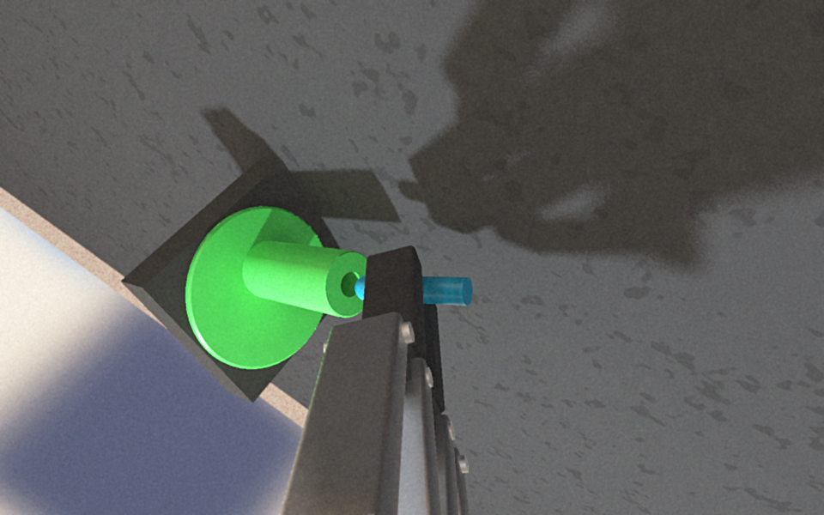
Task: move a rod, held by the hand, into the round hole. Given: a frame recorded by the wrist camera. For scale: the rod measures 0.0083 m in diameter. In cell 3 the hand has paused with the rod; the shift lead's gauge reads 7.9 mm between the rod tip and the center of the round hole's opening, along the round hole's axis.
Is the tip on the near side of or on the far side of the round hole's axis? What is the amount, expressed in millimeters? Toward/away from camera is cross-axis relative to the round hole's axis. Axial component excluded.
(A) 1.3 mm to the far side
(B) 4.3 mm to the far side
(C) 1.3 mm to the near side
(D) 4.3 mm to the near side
D

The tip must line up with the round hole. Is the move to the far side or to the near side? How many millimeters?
4.3 mm to the far side

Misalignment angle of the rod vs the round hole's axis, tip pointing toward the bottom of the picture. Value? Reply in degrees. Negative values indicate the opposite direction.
7

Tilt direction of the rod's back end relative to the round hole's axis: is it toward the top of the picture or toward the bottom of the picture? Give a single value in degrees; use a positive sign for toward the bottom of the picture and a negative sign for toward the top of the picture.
-7

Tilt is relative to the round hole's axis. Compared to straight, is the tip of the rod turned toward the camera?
Yes
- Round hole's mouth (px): (350, 284)
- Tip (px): (357, 287)
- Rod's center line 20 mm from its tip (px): (412, 289)
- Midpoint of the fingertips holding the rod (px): (403, 284)
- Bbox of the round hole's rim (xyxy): [340, 271, 360, 297]
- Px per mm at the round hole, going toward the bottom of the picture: 3.0
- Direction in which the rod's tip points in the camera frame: [-0.89, -0.01, 0.45]
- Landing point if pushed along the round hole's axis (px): (340, 284)
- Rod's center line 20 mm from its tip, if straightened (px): (402, 296)
